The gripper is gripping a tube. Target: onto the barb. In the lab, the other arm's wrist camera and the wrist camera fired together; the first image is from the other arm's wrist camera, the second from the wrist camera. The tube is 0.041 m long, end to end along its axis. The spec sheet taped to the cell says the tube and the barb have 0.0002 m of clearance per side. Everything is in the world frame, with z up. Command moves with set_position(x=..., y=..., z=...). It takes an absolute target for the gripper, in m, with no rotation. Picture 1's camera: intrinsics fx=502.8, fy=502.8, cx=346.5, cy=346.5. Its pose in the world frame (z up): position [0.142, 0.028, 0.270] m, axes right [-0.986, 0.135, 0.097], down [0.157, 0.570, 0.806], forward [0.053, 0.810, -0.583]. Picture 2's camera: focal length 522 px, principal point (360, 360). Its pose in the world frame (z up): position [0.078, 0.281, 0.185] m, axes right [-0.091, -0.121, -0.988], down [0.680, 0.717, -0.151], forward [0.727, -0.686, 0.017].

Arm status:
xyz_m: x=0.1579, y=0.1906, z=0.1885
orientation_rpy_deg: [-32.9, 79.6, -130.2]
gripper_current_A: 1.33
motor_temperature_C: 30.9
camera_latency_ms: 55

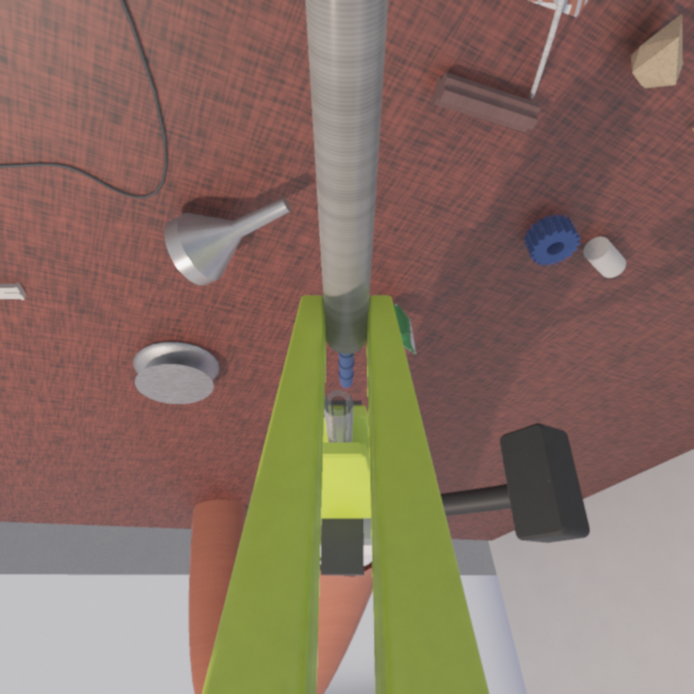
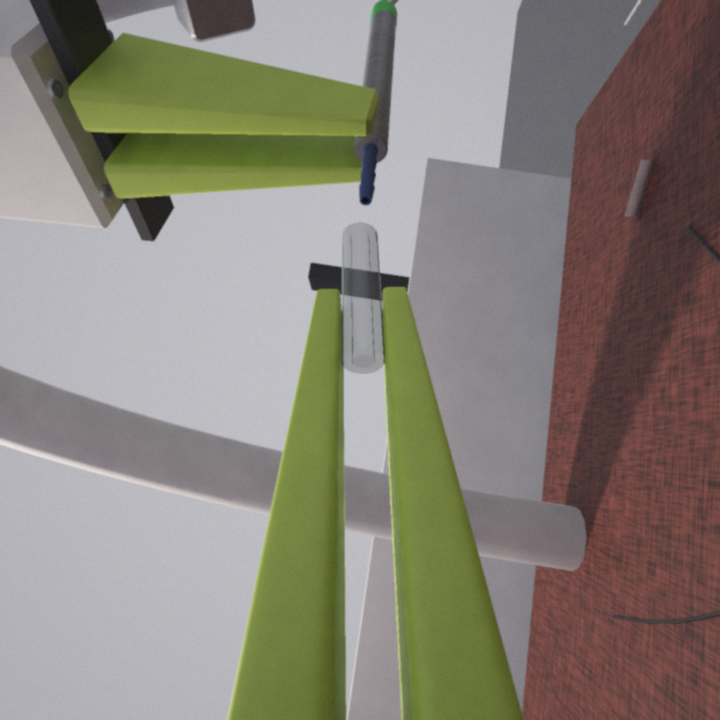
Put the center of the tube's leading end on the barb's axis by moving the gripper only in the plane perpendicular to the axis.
set_position(x=0.1554, y=0.1909, z=0.1879)
